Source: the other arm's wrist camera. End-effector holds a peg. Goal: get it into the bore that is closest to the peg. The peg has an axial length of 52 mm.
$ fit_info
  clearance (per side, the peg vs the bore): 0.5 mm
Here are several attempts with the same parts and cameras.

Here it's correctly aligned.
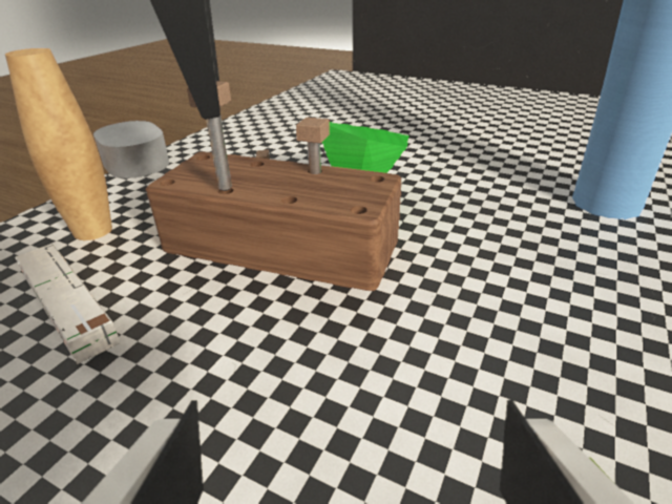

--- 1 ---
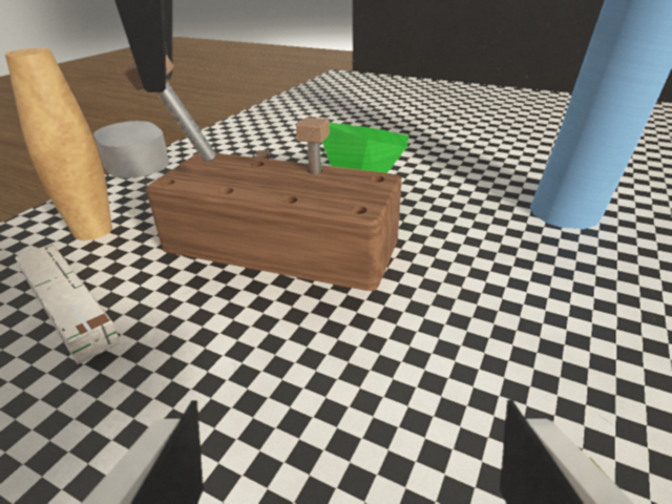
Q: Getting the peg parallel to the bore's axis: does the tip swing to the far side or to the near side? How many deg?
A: near side, 2.7°
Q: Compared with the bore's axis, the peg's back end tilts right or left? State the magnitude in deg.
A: left, 23.0°
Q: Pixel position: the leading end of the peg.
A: (211, 159)
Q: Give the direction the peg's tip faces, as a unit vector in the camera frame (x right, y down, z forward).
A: [0.38, 0.68, 0.63]

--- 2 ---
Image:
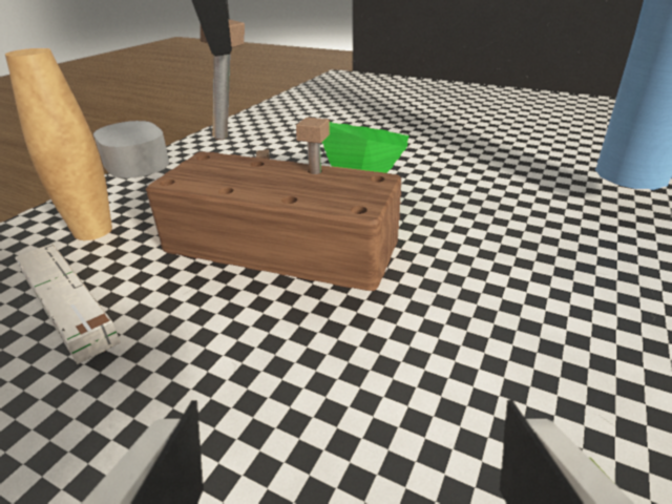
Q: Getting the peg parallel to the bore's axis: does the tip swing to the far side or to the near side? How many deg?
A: near side, 3.7°
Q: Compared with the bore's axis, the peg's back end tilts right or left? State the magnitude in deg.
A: right, 9.9°
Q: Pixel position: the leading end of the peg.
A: (220, 138)
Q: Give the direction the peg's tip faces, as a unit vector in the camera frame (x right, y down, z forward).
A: [-0.17, 0.81, 0.56]

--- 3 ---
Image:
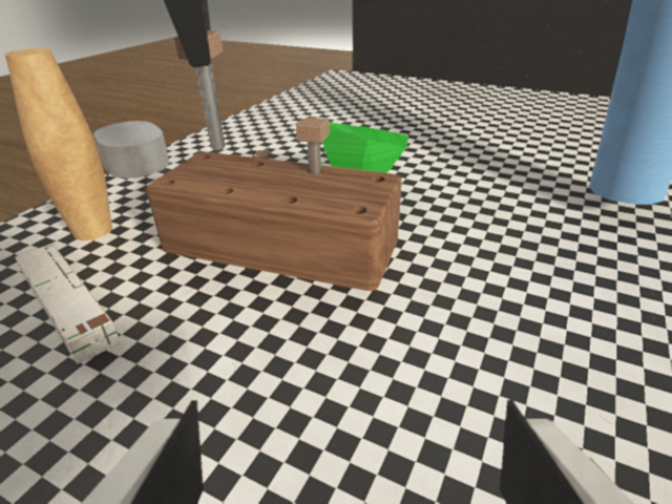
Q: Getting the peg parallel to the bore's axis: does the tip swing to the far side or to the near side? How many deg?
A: near side, 5.4°
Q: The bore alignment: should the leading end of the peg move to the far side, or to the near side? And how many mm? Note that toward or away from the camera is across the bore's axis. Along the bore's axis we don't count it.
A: far side, 1.3 mm
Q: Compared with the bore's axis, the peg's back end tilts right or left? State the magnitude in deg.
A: left, 0.8°
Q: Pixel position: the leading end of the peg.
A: (218, 148)
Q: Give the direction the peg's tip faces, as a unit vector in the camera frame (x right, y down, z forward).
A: [0.00, 0.78, 0.63]

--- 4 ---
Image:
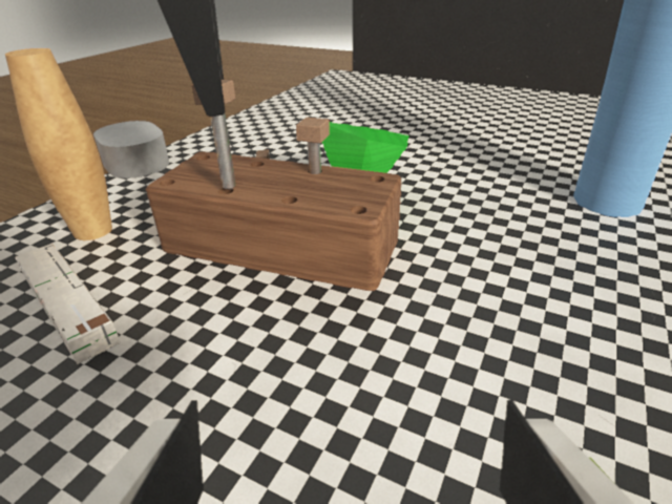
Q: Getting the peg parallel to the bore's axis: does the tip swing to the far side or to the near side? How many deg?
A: far side, 2.3°
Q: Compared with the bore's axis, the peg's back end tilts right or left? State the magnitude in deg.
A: right, 0.3°
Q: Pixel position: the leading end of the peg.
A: (229, 187)
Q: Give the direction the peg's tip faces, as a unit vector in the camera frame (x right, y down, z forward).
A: [0.02, 0.86, 0.52]

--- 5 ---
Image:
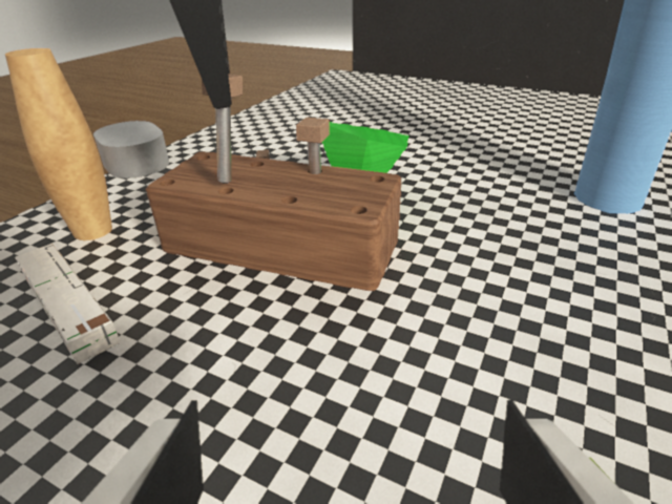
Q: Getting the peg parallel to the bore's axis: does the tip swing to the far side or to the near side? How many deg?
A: far side, 4.1°
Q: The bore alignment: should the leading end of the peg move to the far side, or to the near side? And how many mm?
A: near side, 1.8 mm
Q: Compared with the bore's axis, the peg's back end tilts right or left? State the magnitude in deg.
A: right, 7.6°
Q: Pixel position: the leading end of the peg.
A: (224, 182)
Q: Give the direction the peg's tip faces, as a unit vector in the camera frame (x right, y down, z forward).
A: [-0.09, 0.88, 0.46]

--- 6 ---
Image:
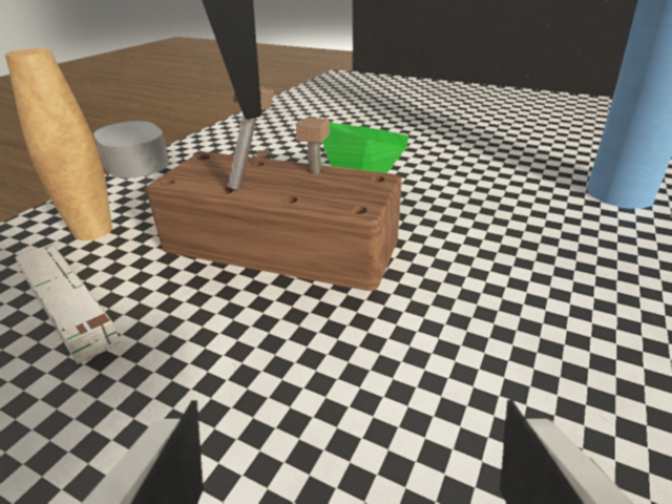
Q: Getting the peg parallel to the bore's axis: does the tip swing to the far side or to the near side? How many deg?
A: far side, 3.8°
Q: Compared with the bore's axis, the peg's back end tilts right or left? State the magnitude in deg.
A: right, 19.4°
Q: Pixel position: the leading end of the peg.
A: (234, 188)
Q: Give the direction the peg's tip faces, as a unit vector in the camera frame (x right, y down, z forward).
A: [-0.29, 0.87, 0.40]

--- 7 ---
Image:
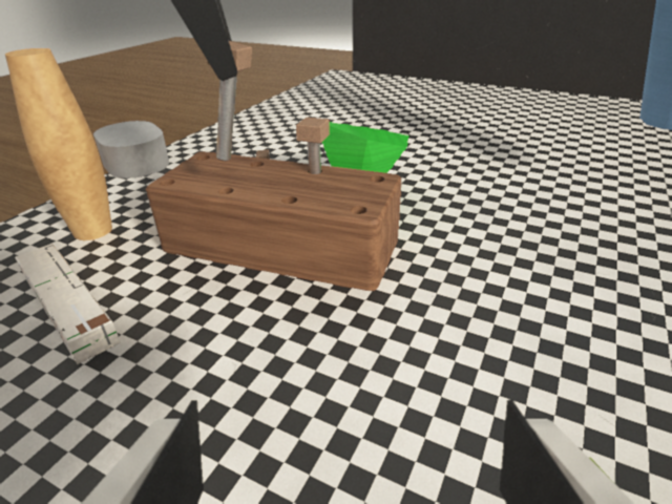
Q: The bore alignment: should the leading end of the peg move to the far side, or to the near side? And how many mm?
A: far side, 6.3 mm
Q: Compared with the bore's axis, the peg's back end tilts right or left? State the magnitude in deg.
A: right, 11.8°
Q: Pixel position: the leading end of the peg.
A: (223, 159)
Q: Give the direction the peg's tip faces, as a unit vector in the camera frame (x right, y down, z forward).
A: [-0.19, 0.83, 0.52]
